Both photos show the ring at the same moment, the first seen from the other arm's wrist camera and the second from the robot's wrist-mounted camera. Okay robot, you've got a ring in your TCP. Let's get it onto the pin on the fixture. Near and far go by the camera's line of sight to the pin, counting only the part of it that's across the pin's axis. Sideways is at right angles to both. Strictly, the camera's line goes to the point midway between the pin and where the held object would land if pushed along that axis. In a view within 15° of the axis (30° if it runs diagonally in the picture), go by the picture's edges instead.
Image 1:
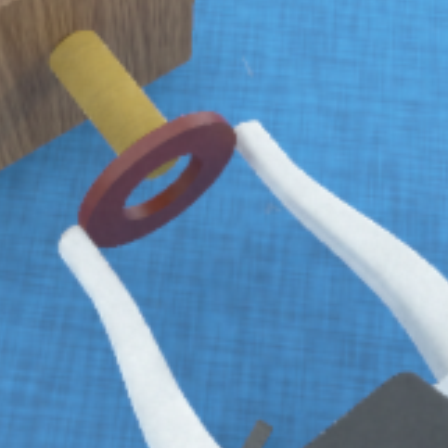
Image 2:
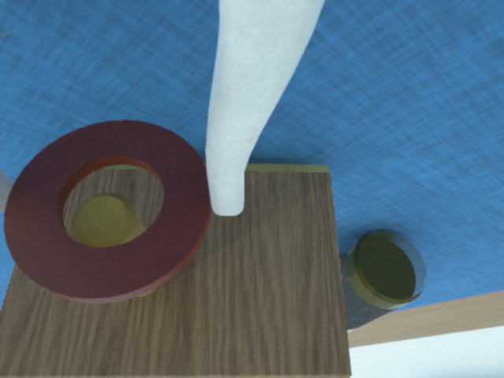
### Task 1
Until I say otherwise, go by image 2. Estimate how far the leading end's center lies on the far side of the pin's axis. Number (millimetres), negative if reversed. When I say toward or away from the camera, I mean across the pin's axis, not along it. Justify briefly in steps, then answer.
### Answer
Image 2: leading end at (115, 206), pin at (101, 217)
Image 1: leading end at (153, 175), pin at (162, 164)
Let g be the gap along the axis, d the offset away from image 2's camera, and s the offset to the right in image 2
s ≈ 4.2 mm
In image 2 it looks 0.4 mm out along the axis: 0.53 g + 0.85 d - 0.03 s = 0.4
In image 1 it looks 0.9 mm out along the axis: 0.92 g + 0.37 d + 0.13 s = 0.9
Solving: g = 0.2 mm, d = 0.5 mm
Answer: 0.5
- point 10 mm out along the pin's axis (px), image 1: (184, 191)
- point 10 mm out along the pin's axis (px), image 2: (88, 197)
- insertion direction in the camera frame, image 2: [-0.04, 0.50, 0.87]
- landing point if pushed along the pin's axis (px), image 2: (115, 207)
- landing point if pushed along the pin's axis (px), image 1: (153, 174)
